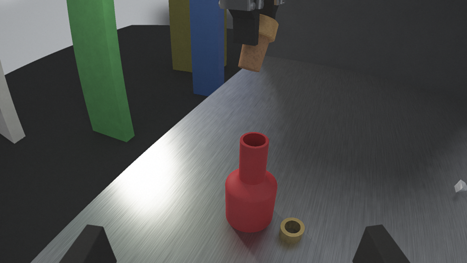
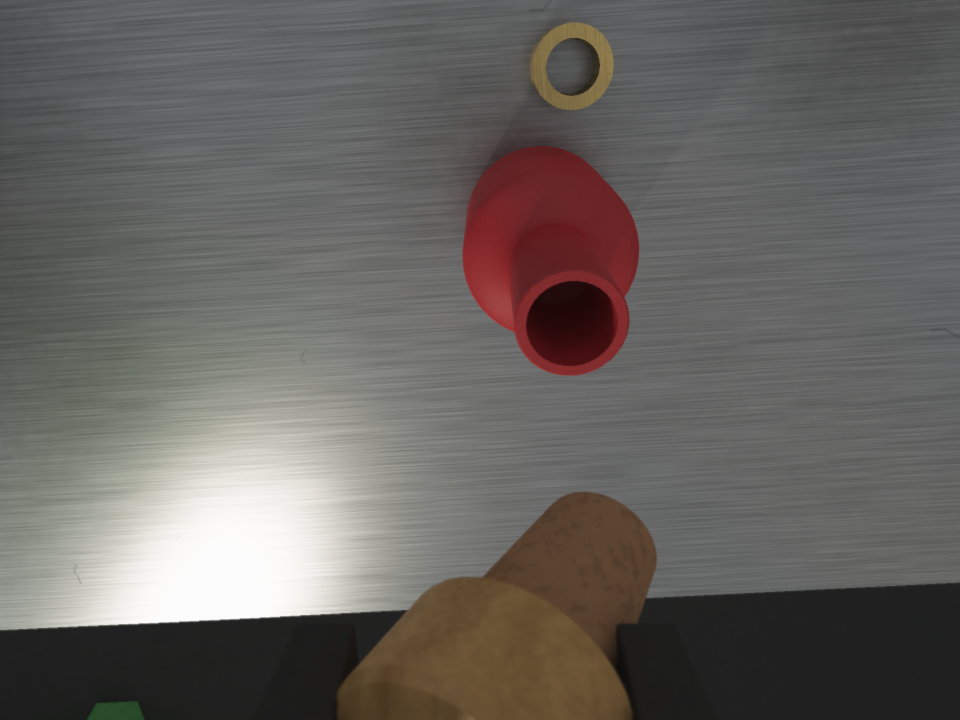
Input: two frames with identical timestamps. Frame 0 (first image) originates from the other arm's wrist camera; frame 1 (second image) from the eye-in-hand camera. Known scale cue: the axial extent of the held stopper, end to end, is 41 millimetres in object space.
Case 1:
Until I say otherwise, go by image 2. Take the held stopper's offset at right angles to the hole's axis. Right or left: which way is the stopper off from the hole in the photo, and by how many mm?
Left, 5.4 mm

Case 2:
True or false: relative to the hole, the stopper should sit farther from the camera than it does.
False

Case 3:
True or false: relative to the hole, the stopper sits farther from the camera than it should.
True

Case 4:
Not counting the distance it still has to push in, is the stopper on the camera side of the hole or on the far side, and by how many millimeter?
On the far side, 8.0 mm.

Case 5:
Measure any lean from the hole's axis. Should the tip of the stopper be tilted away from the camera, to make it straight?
No

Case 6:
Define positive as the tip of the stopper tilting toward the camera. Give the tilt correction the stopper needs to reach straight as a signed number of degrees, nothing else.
11

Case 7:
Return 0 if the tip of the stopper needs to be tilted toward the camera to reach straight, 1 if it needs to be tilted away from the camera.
0

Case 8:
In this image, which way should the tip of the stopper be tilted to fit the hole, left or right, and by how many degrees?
Left, 27 degrees
